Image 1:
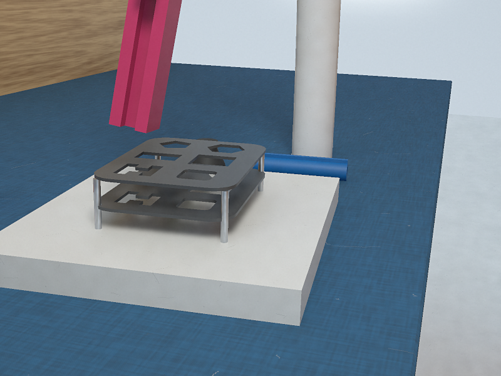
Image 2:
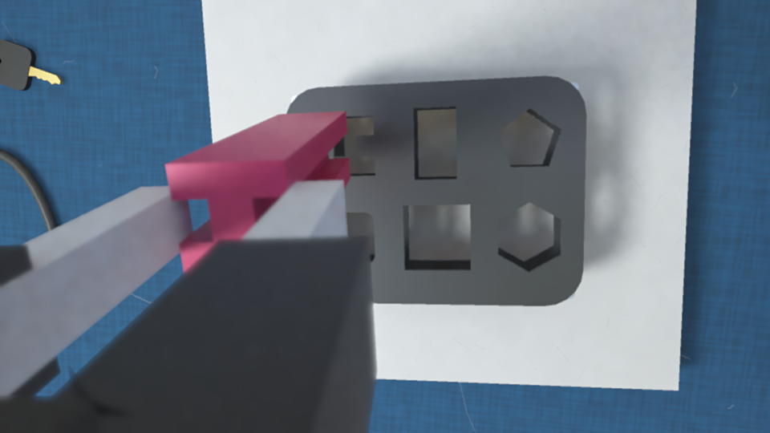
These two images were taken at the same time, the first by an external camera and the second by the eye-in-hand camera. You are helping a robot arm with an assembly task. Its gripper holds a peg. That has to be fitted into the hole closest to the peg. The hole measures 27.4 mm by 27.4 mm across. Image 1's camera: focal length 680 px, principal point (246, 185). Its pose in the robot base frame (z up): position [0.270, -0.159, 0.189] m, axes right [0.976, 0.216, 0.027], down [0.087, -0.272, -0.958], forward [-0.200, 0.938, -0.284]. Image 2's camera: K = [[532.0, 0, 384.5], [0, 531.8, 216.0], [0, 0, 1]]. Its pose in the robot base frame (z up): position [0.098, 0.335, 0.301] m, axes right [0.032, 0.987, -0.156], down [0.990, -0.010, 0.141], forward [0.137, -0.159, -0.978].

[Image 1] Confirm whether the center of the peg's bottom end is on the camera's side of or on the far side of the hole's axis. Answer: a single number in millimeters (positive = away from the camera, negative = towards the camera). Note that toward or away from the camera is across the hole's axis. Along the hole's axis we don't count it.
-4.2
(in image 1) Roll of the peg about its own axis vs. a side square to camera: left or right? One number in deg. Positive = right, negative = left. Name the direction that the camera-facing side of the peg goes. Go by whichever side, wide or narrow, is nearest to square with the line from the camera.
-20
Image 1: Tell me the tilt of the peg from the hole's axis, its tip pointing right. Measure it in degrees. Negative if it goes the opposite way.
-10
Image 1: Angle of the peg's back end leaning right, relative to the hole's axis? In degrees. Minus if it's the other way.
10
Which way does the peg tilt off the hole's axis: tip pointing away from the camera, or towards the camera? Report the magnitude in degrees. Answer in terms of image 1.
1° towards
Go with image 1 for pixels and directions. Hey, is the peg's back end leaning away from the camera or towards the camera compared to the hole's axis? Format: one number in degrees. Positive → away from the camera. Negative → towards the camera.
1
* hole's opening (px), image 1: (138, 169)
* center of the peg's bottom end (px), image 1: (134, 126)
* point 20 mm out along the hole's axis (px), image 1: (138, 141)
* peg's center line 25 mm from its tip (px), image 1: (140, 90)
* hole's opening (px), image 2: (344, 146)
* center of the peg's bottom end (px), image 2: (315, 146)
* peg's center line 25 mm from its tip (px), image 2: (301, 158)
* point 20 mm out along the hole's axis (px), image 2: (334, 147)
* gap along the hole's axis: 31.9 mm
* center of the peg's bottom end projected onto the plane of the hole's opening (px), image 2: (334, 145)
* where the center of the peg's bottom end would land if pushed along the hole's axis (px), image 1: (135, 171)
